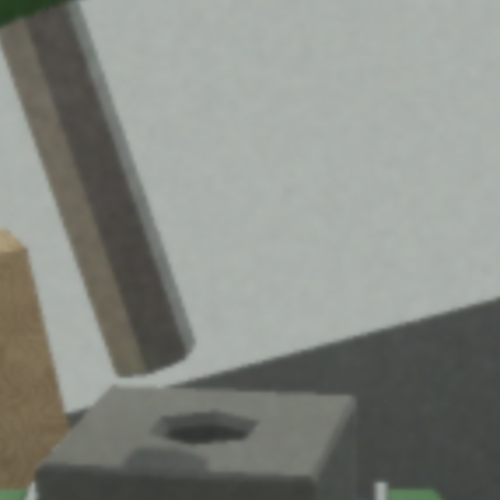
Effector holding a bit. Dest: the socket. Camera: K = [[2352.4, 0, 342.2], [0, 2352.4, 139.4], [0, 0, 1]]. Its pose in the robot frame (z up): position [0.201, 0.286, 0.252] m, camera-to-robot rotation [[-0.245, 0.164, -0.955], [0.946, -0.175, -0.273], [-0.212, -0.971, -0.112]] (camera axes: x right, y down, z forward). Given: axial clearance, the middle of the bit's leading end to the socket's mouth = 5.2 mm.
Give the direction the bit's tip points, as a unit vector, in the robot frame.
[-0.06, 0.09, -0.99]
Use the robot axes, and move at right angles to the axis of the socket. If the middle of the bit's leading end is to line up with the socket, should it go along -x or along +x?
-x
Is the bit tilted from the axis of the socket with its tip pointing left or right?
right
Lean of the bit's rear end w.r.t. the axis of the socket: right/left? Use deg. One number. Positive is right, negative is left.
-18
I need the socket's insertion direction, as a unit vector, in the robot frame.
[0.00, -0.22, -0.97]
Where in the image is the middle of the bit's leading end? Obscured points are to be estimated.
[158, 363]
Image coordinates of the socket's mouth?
[204, 427]
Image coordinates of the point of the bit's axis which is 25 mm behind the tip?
[41, 28]
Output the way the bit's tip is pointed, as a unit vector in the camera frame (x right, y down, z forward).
[0.31, 0.94, 0.14]
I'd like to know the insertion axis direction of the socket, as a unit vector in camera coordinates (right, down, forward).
[0.00, 0.99, 0.17]
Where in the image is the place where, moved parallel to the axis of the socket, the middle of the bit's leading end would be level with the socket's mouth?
[158, 434]
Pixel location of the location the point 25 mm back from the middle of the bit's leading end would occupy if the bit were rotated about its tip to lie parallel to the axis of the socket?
[154, 11]
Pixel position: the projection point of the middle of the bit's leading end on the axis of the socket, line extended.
[204, 357]
